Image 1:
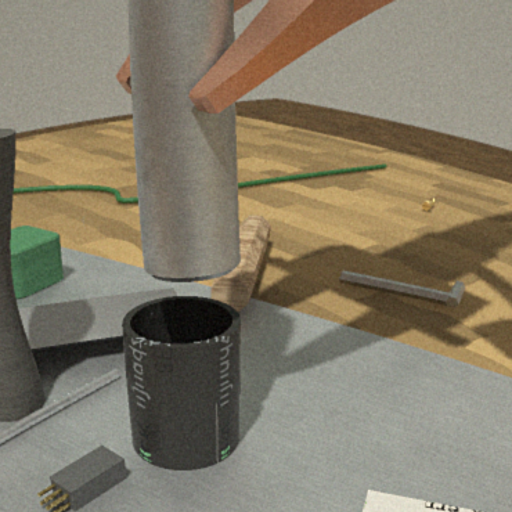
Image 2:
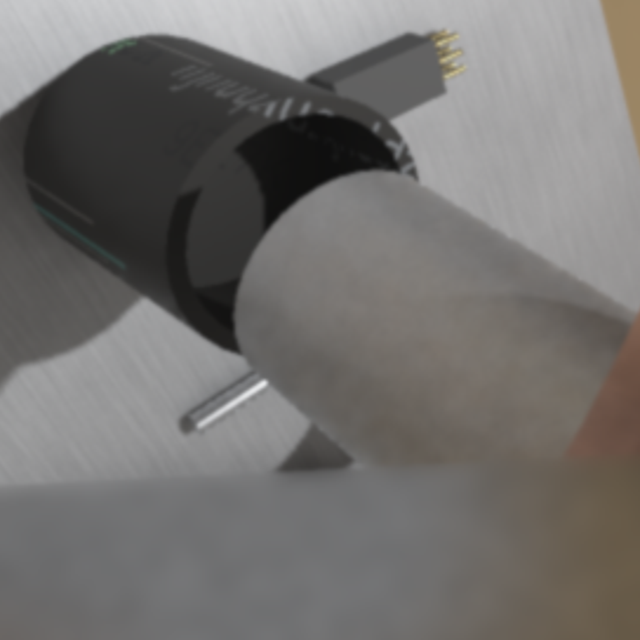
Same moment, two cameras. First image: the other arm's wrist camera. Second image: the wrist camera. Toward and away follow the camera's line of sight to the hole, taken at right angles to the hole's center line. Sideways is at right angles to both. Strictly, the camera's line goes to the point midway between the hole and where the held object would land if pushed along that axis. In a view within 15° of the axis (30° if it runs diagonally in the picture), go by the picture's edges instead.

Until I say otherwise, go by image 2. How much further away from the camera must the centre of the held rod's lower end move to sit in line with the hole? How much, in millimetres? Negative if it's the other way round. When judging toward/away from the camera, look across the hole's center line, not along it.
3.4

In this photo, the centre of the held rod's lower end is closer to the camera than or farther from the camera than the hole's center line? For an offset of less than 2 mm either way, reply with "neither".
Closer

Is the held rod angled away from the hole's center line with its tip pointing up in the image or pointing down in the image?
Up

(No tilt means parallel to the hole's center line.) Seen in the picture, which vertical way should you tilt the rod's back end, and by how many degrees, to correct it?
Up, 5°

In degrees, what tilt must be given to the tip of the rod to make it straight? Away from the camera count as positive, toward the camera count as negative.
+4°

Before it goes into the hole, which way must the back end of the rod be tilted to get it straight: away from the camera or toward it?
The back end must be tilted 4° toward the camera.

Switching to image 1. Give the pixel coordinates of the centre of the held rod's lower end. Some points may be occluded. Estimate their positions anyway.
(192, 269)

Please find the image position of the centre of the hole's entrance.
(181, 319)

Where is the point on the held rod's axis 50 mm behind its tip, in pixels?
(184, 110)

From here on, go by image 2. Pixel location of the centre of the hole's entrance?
(305, 228)

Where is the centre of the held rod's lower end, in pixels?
(341, 275)

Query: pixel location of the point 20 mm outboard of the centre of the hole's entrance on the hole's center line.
(389, 272)

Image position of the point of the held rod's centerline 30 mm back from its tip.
(491, 384)

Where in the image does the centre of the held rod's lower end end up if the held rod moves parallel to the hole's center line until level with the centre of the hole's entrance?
(274, 238)

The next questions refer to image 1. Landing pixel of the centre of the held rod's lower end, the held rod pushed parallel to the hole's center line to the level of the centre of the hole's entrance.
(193, 316)

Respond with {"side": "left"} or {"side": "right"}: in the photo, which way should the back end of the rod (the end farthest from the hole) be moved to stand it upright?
{"side": "right"}

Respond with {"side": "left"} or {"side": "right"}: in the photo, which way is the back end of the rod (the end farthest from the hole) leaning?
{"side": "left"}
